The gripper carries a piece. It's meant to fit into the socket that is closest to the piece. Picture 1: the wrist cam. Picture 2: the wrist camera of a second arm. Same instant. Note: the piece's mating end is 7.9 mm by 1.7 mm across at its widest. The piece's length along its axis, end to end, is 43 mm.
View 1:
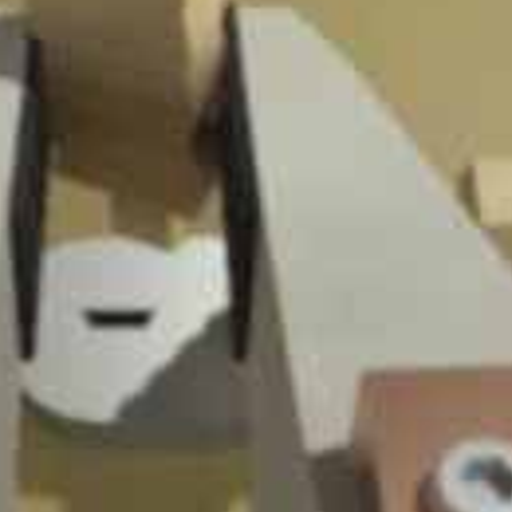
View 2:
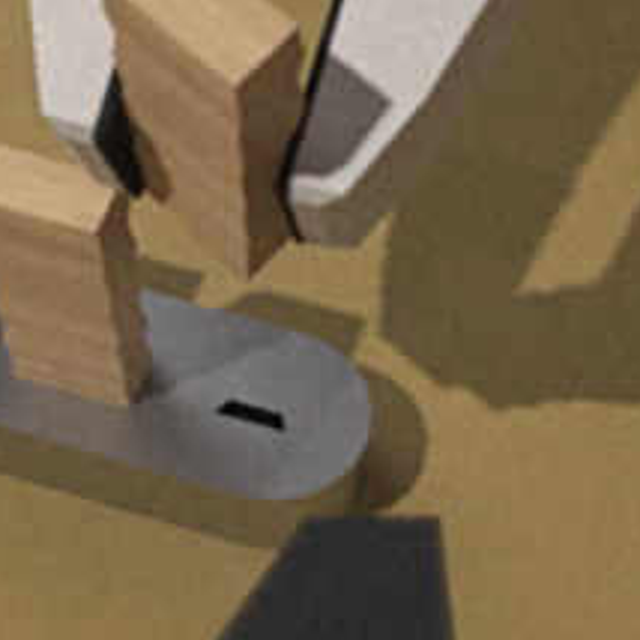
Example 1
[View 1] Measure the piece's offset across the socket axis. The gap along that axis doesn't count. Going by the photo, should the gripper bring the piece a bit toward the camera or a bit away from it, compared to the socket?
A bit away from the camera, 1.9 mm.

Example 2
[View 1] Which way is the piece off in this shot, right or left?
It's off to the right.

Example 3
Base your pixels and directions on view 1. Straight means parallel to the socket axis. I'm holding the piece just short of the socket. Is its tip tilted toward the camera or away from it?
Toward the camera.

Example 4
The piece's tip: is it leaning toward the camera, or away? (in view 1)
toward

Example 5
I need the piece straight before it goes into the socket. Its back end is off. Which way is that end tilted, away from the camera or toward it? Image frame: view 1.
Away from the camera.

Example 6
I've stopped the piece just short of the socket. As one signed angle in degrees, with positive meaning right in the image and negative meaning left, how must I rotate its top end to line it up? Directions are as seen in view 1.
3°

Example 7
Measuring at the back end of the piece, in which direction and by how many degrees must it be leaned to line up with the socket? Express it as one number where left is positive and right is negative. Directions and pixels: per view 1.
-3°

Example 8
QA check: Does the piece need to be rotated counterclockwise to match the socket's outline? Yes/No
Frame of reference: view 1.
Yes

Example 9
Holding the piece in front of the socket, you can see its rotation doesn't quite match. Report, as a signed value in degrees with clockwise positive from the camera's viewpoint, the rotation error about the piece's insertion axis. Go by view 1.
+24 degrees

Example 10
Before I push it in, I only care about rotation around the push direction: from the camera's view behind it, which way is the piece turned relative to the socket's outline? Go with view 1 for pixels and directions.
Clockwise
